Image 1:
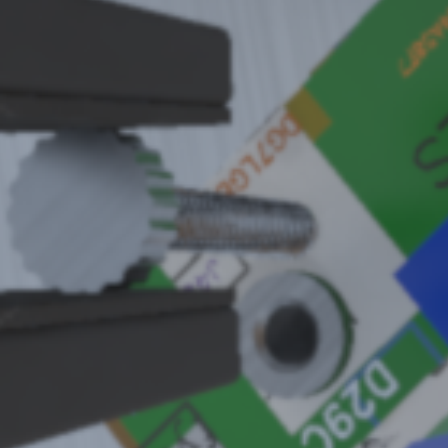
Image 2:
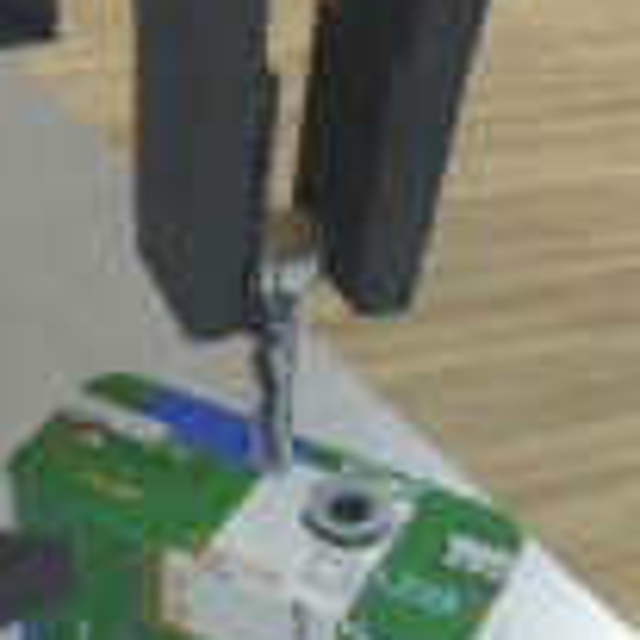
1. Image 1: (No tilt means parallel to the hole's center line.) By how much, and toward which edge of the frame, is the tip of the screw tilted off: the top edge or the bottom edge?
3° toward the bottom edge
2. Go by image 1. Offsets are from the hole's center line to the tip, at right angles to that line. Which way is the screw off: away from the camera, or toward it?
toward
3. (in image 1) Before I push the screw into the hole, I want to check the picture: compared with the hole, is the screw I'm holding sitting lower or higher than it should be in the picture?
higher
